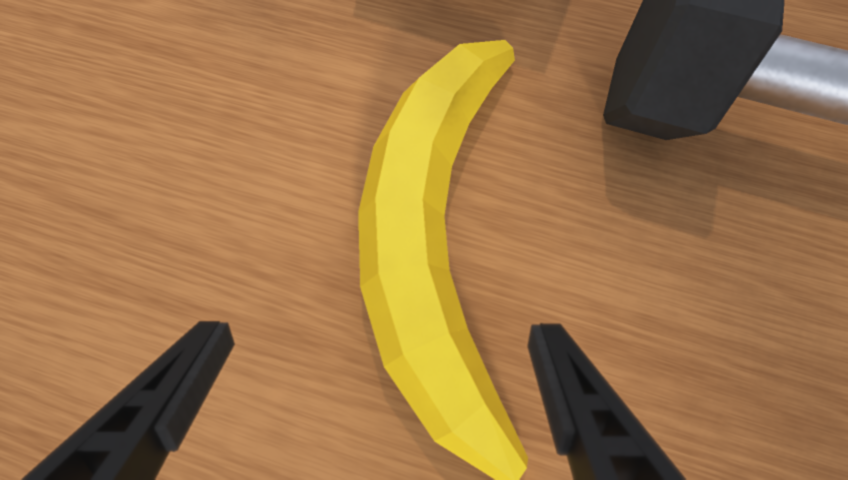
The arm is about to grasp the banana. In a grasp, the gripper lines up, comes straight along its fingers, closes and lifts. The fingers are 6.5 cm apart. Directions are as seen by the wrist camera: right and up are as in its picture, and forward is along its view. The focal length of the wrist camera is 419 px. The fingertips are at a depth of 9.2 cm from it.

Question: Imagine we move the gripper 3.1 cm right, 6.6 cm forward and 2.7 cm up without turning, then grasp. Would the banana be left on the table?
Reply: Yes

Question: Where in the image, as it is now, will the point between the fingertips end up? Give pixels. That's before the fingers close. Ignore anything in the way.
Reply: (481, 223)

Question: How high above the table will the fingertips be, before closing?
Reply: 1.9 cm
